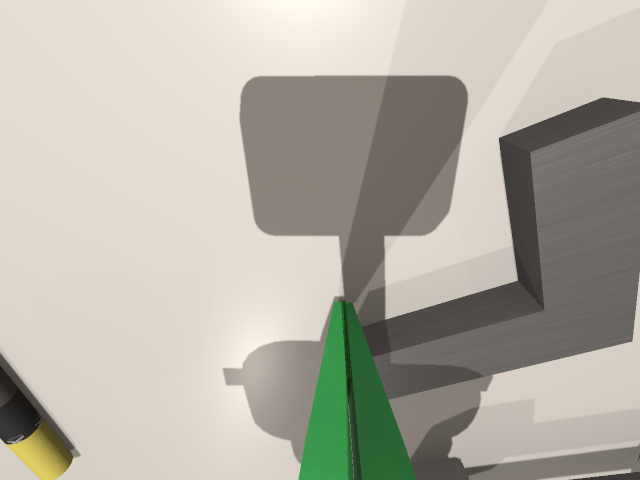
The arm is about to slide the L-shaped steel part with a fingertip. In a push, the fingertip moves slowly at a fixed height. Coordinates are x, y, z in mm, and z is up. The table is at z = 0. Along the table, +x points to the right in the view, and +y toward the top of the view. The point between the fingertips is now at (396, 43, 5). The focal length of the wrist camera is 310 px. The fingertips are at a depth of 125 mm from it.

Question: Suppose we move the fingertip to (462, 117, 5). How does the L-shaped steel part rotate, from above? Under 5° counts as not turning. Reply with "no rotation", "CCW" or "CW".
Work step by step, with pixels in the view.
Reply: The push goes from (341, 312) to (586, 120).
In the view, it goes mostly right.
The center of mass is at (507, 296). Projected to the push's height, it's at (503, 290).
The push's line passes above the center of mass.
Pushing right, above the center of mass, turns it clockwise.
Answer: CW

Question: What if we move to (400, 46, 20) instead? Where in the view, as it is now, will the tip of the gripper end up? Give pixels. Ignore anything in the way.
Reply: (354, 336)
